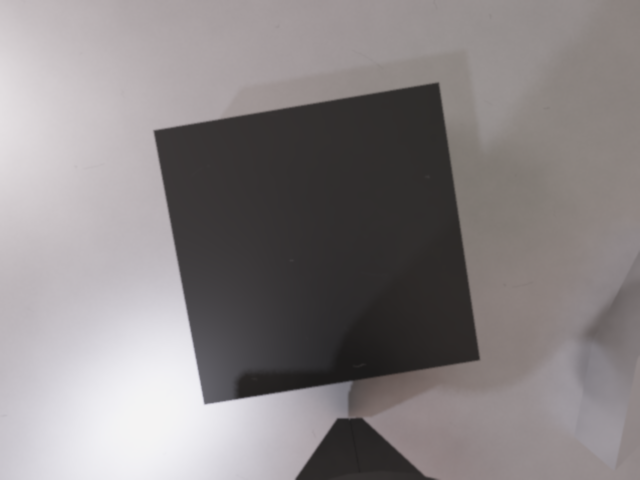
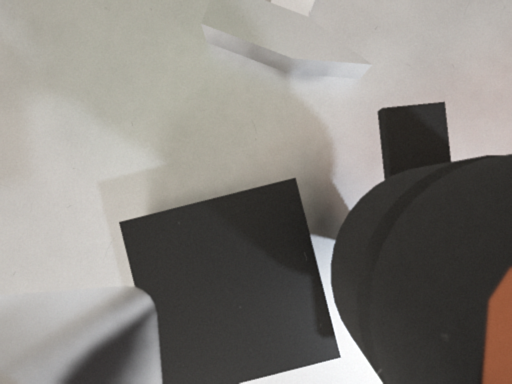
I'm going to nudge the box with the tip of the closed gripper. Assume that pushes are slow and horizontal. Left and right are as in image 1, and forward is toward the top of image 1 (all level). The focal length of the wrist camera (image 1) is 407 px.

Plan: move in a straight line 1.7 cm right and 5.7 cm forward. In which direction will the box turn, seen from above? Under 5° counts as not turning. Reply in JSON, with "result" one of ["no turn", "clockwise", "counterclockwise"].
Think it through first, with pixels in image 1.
The push goes from (349, 427) to (396, 276).
In image 1, it goes mostly up.
The center of mass is at (319, 243).
The push's line passes right of the center of mass.
Pushing up, right of the center of mass, turns it counterclockwise.
Answer: {"result": "counterclockwise"}

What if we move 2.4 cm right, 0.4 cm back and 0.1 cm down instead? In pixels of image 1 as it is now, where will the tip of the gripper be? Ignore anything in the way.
(414, 435)
